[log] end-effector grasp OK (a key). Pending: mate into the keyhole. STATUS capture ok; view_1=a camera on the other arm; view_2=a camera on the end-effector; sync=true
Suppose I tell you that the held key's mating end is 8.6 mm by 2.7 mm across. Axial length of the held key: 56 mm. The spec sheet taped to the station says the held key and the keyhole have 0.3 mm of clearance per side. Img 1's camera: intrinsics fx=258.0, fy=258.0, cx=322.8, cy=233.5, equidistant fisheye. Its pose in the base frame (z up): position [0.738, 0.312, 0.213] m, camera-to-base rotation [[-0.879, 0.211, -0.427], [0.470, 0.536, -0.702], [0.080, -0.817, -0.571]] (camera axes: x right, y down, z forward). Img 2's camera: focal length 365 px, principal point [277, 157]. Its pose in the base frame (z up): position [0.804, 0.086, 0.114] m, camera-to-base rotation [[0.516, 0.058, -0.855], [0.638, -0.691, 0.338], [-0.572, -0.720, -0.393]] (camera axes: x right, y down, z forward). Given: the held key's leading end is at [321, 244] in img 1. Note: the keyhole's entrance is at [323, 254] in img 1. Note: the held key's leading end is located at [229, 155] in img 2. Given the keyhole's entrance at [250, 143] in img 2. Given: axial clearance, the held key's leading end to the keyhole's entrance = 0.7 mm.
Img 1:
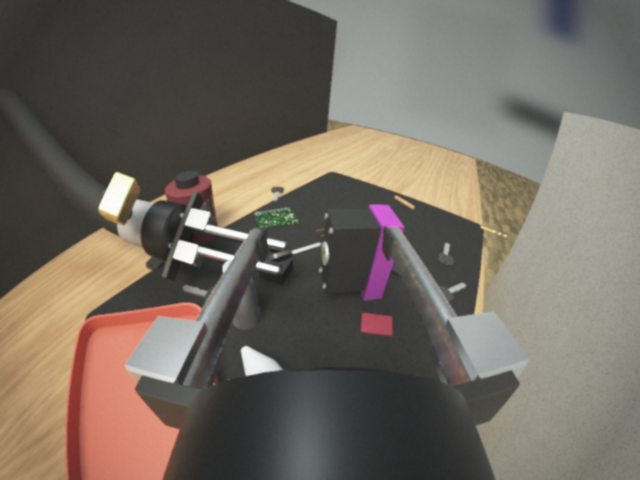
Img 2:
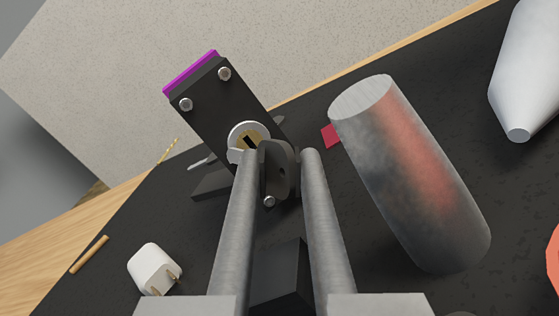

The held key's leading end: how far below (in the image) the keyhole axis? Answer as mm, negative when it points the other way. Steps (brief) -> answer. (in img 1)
Tip at [321, 244], keyhole at [323, 254]
Gap along the axis ≈ 0.7 mm
Pushed straight in, it lands at [322, 244]
Its miss has a component of 9.6 px toward the top of the picture
Scale that way ≈ 1.0 px/mm
Offset = 9.6 / 1.0 = 9.6 mm
Answer: -9.6

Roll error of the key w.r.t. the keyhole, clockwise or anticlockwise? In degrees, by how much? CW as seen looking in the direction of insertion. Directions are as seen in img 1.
35 degrees clockwise

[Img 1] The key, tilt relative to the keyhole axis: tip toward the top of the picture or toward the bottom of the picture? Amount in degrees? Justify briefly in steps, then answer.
Tip at [321, 244]
50 mm back along its center line: [274, 259]
If it were straight, that would be at [271, 246]
The difference has a component of 13.1 px toward the bottom of the picture
At about 1.03 px/mm, that's 13.1 / 1.03 = 12.7 mm
Its tail end leans asin(12.7 / 50) = 15° that way, so its tip points toward the top of the picture
Answer: 15 degrees up

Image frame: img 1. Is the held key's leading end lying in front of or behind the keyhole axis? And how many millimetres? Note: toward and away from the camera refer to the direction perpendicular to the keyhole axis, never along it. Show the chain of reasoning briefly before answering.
Img 1: tip at [321, 244], keyhole at [323, 254]
Img 2: tip at [229, 155], keyhole at [250, 143]
Let g be the gap along the axis, d the offset away from img 1's camera, and s the offset downward in img 1
s ≈ -9.6 mm
In img 1 it looks 2.1 mm out along the axis: 0.98 g + 0.18 d = 2.1
In img 2 it looks -12.1 mm across the axis (right is positive): -0.8 d + 0.6 s = -12.1
Solving: g = 0.7 mm, d = 7.9 mm
Answer: 7.9 mm behind

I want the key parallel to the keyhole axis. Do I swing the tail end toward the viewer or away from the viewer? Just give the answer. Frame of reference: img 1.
away
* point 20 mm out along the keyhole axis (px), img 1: [303, 254]
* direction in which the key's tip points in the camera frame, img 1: [0.89, -0.27, 0.36]
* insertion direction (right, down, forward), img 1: [0.98, -0.03, 0.18]
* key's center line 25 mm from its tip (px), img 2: [253, 162]
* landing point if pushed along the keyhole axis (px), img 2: [228, 154]
